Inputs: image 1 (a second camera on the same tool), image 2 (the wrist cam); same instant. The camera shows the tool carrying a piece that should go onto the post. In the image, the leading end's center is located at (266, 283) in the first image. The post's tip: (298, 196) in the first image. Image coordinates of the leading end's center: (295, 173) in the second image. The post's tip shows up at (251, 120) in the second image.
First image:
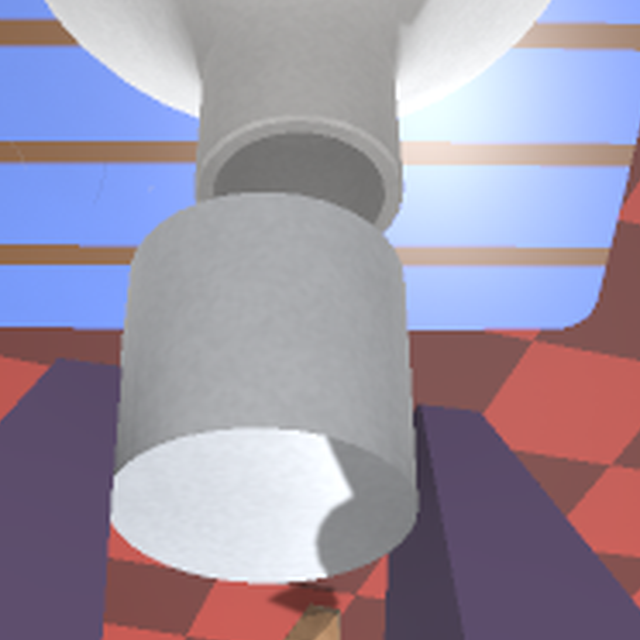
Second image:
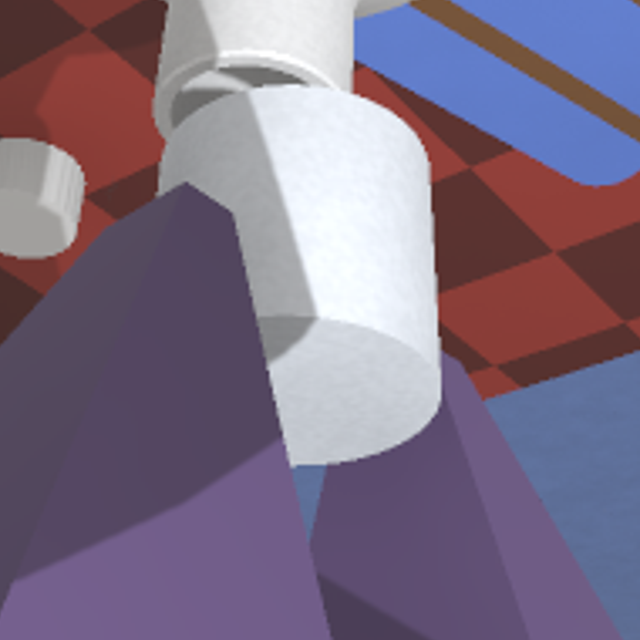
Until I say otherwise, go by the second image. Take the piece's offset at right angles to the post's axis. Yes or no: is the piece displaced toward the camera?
Yes

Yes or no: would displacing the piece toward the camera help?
No

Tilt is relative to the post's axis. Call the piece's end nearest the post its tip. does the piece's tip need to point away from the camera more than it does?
no

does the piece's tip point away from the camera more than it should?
yes
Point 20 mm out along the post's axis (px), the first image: (299, 390)
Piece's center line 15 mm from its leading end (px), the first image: (263, 439)
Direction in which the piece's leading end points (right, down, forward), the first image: [0.00, -0.74, 0.67]
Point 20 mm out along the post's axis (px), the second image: (234, 317)
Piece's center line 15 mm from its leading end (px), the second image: (291, 326)
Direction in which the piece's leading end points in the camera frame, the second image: [0.00, -0.74, 0.67]
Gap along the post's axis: 7 mm
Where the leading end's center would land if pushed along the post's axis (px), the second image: (298, 113)
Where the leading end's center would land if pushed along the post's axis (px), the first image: (268, 225)
